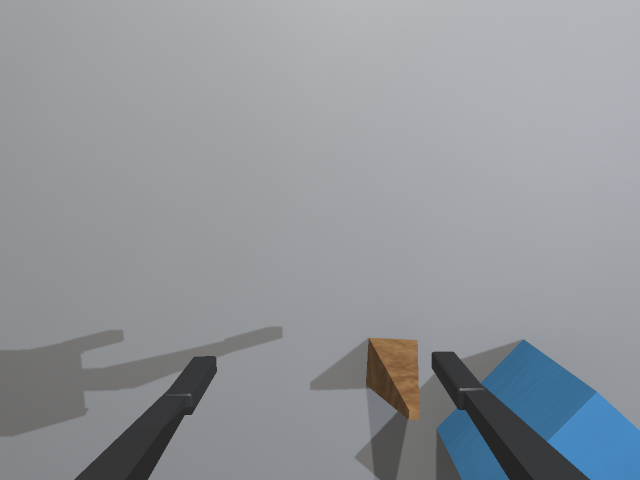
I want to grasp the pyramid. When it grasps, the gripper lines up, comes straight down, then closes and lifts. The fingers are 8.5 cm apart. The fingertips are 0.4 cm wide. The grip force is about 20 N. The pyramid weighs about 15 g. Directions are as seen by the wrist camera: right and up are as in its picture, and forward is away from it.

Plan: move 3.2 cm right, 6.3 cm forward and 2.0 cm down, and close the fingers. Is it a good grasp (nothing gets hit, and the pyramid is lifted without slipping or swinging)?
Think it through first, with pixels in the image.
Open fingertips: [304, 368] and [461, 365]
Their height above the table: 4.2 cm
Way in: clear.
Between the pads: nothing. They close 0.4 cm to the side of it.
Answer: No.

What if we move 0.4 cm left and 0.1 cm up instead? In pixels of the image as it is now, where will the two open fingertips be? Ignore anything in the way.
[206, 362] and [420, 358]

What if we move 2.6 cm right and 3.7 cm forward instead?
[289, 342] and [465, 338]
